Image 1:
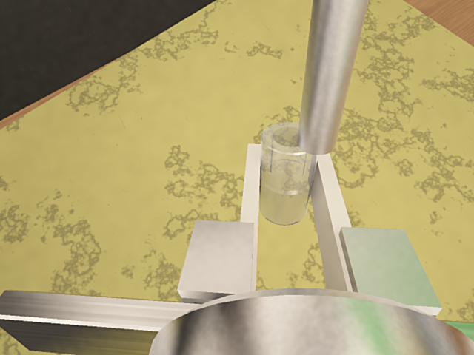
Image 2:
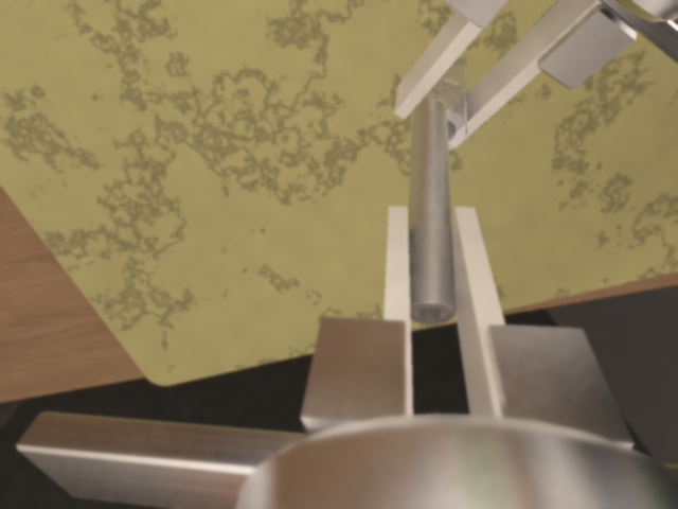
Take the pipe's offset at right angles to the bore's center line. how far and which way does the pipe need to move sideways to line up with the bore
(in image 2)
3 mm right
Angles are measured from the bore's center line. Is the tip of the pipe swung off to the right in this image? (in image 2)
No.
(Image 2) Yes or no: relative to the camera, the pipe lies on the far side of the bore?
No
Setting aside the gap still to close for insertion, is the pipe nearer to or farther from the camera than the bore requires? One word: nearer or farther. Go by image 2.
nearer
